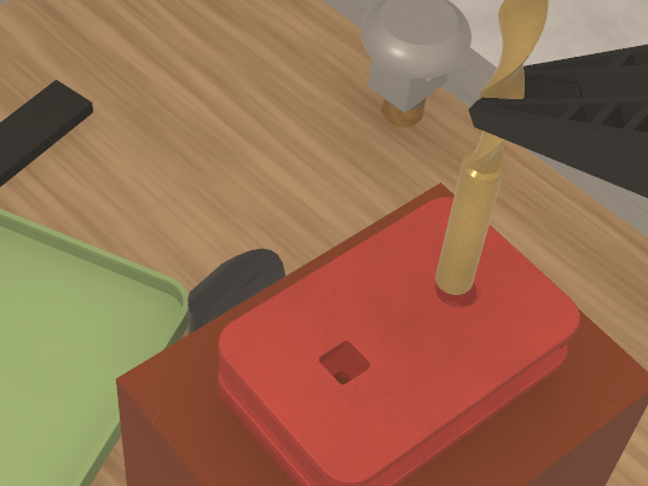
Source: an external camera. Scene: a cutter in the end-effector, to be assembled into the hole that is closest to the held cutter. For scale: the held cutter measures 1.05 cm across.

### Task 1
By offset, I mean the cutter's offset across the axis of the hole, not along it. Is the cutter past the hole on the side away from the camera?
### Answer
No
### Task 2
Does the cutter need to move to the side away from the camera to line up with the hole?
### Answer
Yes
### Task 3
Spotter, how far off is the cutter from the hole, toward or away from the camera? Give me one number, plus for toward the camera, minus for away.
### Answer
+4 mm
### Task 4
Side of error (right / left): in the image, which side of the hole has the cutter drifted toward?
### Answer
Left
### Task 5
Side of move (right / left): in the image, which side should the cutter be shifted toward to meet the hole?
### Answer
Right
